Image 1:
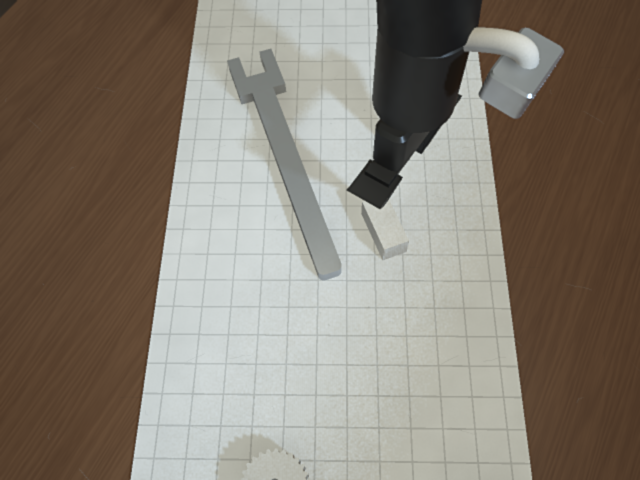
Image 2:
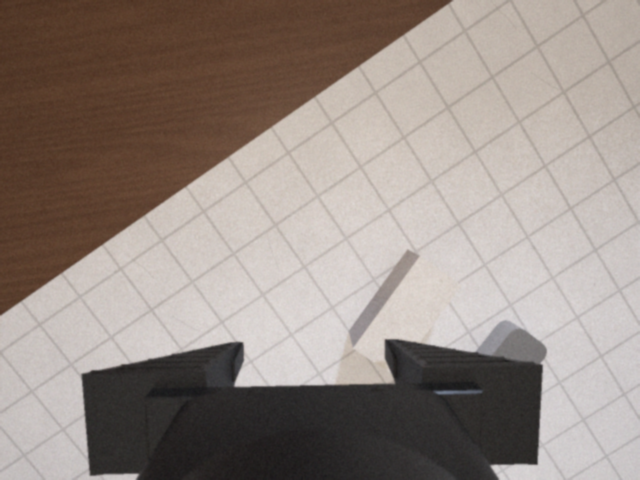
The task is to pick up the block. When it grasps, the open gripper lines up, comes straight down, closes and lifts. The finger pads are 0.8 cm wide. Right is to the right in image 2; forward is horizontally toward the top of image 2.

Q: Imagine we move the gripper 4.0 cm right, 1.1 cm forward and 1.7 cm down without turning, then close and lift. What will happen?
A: It's held firmly, and lifts cleanly.
